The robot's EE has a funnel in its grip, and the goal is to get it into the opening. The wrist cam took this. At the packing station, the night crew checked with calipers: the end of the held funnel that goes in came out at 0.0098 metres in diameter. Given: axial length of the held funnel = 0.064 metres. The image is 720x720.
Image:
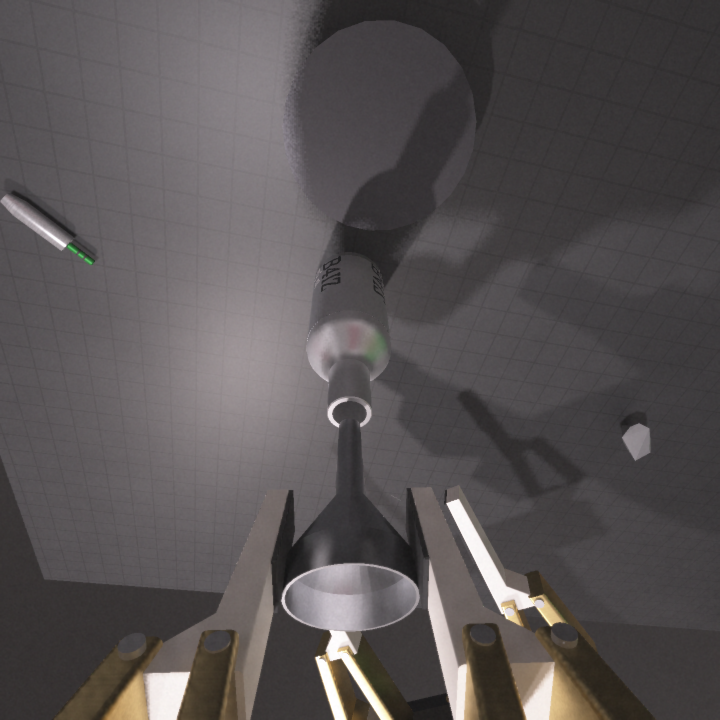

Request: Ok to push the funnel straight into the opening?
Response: Yes. It's lined up and straight, so guide it straight in.
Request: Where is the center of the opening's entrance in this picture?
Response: [349, 414]
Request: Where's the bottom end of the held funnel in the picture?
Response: [349, 426]
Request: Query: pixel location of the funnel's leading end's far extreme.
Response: [349, 433]
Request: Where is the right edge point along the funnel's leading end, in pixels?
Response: [360, 426]
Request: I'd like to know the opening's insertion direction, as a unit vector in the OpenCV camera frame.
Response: [-0.03, -0.60, 0.80]
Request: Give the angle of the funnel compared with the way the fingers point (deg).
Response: 25
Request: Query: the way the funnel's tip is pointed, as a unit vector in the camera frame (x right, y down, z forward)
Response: [-0.03, -0.60, 0.80]
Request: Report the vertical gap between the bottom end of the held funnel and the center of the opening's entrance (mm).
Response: 6.4
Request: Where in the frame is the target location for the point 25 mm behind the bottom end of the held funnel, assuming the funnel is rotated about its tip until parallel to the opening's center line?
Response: [350, 480]
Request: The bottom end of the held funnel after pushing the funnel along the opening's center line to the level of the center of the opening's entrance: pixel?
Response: [349, 414]
